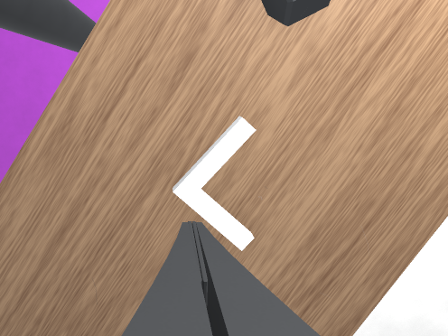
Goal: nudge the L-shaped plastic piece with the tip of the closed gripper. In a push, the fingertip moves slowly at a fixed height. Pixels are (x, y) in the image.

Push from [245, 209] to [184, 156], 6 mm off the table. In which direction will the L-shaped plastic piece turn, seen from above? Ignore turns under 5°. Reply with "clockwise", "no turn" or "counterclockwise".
no turn
